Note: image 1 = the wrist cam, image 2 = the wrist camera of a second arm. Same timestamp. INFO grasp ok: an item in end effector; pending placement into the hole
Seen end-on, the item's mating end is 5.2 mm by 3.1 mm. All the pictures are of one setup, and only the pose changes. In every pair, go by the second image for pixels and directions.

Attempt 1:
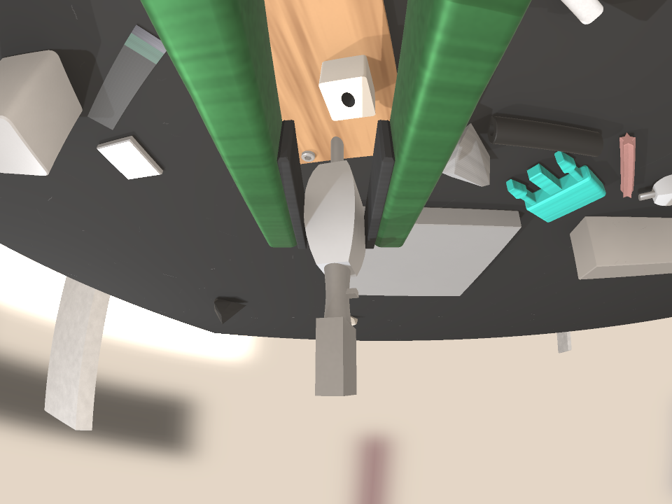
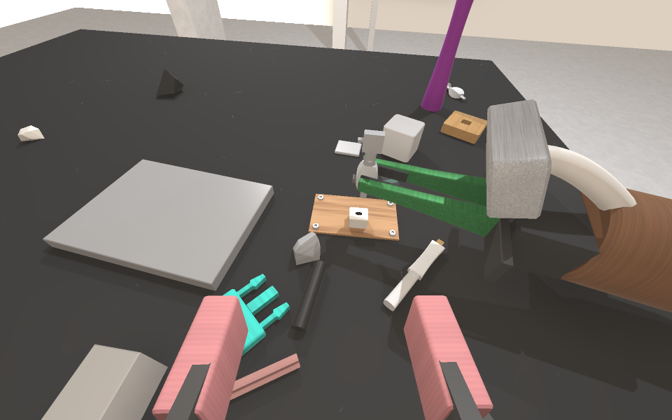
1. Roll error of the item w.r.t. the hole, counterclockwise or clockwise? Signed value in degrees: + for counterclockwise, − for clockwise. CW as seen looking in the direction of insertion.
-1
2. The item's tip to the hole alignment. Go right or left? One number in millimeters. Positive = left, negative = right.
+1
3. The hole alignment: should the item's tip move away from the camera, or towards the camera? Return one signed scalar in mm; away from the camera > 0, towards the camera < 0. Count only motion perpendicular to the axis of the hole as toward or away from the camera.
-2
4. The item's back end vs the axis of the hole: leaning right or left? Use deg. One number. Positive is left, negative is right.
-1
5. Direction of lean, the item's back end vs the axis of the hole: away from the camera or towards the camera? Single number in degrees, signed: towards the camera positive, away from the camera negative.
+3
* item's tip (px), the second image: [363, 196]
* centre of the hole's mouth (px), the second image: [358, 213]
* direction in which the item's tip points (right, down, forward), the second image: [-0.04, 0.63, 0.78]
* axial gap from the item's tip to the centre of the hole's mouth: 18 mm

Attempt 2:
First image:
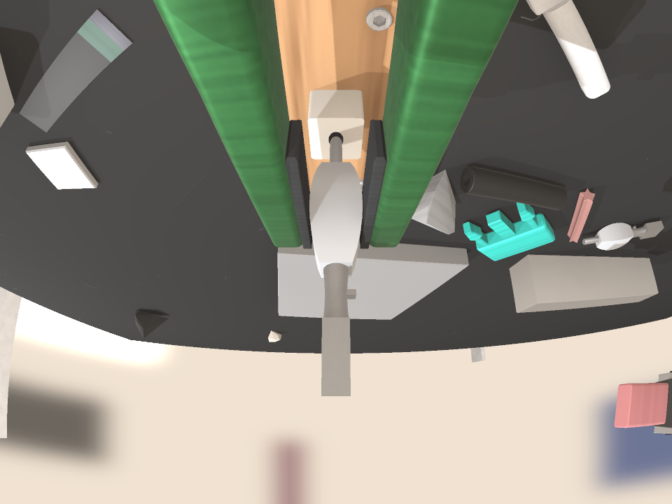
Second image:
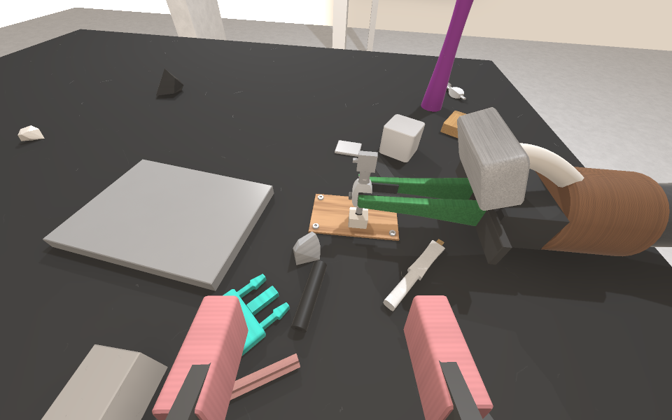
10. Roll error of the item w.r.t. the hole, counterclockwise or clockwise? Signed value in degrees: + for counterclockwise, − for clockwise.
0
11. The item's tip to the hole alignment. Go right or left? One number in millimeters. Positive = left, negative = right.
0
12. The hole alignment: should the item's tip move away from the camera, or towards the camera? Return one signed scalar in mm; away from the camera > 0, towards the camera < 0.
0
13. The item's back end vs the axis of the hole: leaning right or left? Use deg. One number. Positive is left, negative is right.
0
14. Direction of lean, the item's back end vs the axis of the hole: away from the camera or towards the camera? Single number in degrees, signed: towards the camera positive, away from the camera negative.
0
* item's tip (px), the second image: [358, 212]
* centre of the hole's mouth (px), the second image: [358, 213]
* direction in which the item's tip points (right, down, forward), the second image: [-0.04, 0.67, 0.74]
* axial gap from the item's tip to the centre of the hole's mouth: 1 mm

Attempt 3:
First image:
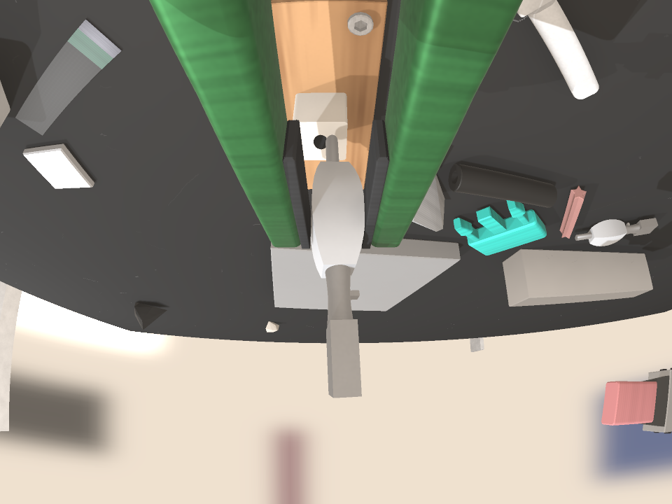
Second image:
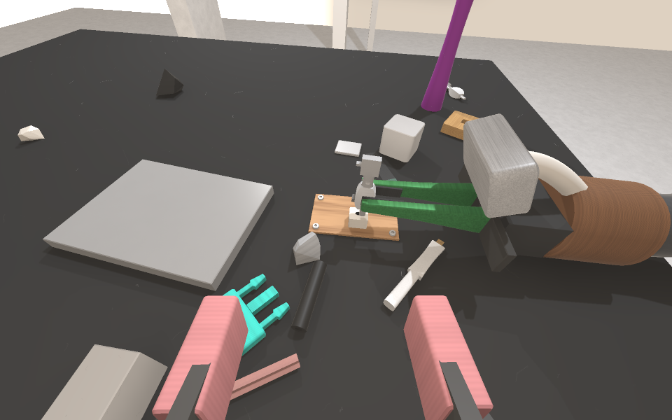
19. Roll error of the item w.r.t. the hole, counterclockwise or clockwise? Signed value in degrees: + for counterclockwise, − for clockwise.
-5
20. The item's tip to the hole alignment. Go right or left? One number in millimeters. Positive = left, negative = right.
+3
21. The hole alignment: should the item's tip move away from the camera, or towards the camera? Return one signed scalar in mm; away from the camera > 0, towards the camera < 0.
+3
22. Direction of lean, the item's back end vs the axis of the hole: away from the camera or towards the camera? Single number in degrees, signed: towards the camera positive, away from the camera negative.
+2
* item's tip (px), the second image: [362, 215]
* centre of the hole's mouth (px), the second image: [358, 213]
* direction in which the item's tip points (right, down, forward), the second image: [-0.03, 0.64, 0.77]
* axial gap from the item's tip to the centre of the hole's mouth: 2 mm

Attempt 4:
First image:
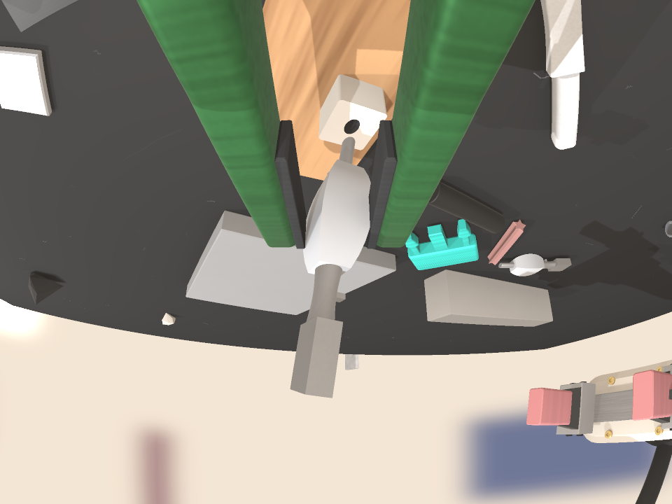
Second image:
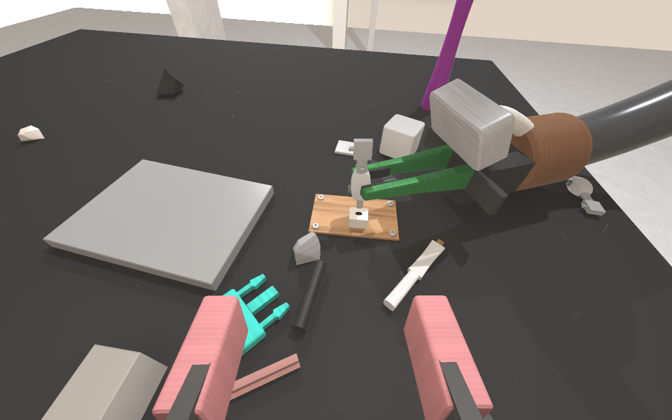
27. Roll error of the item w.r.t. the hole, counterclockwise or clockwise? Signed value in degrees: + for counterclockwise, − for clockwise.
+2
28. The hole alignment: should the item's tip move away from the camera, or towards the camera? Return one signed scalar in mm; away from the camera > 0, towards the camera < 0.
-1
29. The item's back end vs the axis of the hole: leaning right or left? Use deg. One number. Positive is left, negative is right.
+4
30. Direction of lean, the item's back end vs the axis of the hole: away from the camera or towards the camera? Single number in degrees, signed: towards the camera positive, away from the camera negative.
-7
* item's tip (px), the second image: [359, 207]
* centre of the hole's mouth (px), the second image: [358, 213]
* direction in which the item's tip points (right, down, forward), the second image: [0.02, 0.76, 0.65]
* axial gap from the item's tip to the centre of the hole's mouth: 6 mm

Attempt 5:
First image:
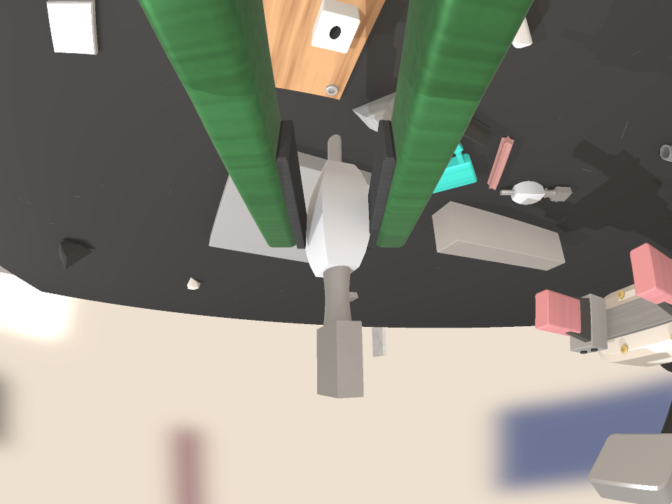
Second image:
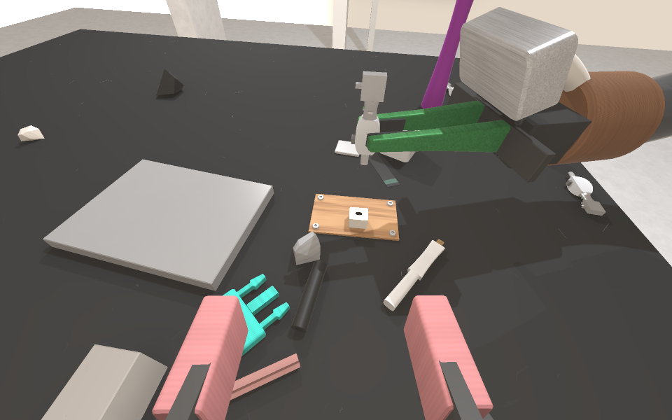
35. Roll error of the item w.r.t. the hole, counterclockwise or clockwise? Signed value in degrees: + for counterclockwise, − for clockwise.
-2
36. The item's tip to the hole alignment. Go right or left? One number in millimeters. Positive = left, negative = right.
-2
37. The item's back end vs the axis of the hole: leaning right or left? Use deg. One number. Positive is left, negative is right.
+1
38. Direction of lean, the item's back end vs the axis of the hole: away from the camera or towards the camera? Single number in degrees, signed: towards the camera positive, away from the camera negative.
+1
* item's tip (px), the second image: [364, 163]
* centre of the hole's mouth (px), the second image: [358, 213]
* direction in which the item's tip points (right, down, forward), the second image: [-0.02, 0.67, 0.75]
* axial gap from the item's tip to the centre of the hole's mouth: 52 mm

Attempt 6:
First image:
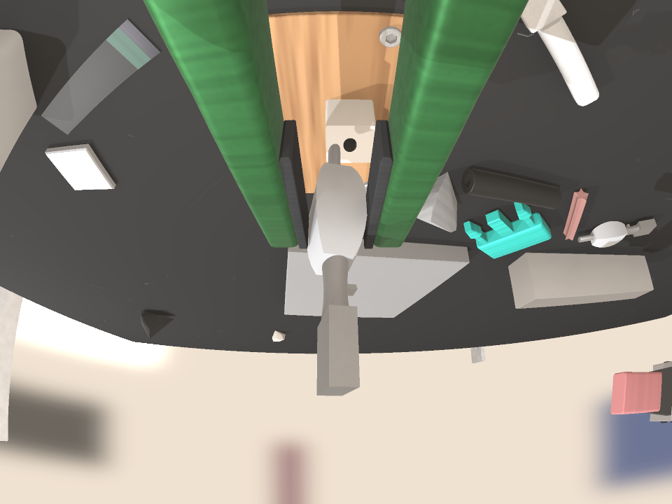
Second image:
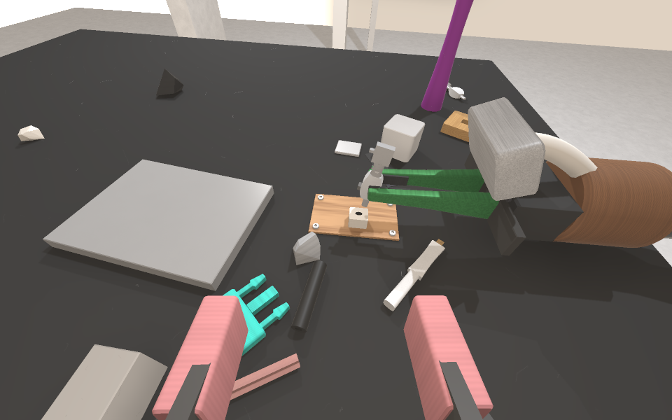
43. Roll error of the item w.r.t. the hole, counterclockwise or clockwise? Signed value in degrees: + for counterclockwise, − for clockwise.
-12
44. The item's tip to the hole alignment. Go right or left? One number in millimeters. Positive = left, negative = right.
+3
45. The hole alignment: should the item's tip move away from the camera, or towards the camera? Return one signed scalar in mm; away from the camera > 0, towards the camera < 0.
-5
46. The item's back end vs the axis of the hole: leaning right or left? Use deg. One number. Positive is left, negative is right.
-7
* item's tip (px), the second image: [364, 205]
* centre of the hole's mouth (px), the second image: [358, 213]
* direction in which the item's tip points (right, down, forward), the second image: [-0.17, 0.66, 0.74]
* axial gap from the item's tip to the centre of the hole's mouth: 6 mm
